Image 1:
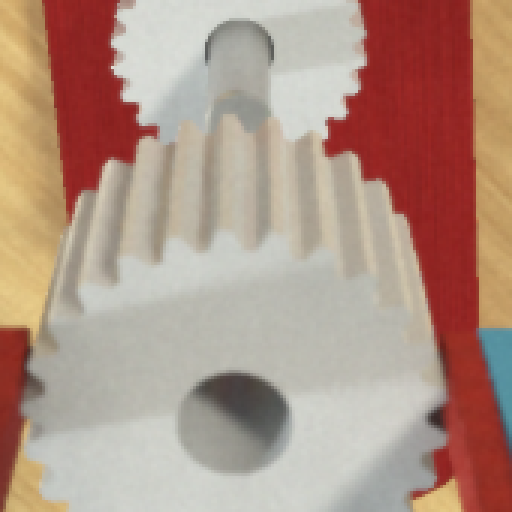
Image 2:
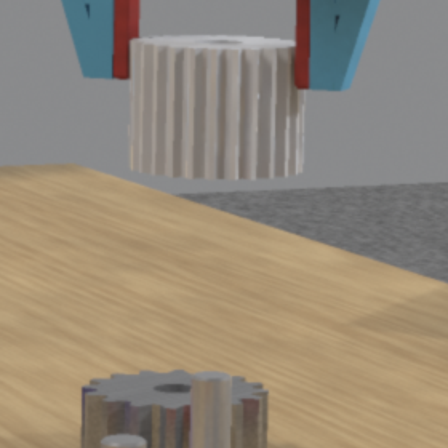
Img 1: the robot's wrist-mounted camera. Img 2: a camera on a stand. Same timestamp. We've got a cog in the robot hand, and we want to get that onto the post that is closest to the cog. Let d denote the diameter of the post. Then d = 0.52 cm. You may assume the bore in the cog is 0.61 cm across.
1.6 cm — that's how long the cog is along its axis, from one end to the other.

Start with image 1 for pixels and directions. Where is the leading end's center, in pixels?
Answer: [236, 282]
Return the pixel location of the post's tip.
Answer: [238, 123]
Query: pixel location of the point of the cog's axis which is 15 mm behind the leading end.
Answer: [234, 412]
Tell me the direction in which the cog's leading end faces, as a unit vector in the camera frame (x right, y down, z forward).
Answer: [0.00, -0.33, 0.95]
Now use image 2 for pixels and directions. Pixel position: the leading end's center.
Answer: [215, 168]
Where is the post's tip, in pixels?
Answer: [211, 374]
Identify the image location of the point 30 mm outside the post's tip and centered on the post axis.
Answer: [216, 142]
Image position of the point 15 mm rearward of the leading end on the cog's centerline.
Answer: [218, 50]
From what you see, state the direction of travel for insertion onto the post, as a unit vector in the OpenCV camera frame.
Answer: [-0.02, 0.99, 0.12]
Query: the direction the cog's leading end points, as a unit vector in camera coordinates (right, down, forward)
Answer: [-0.02, 0.99, 0.12]
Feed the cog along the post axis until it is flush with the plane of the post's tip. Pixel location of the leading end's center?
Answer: [211, 374]
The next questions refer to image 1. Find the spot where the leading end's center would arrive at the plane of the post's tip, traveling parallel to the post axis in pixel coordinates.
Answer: [238, 124]
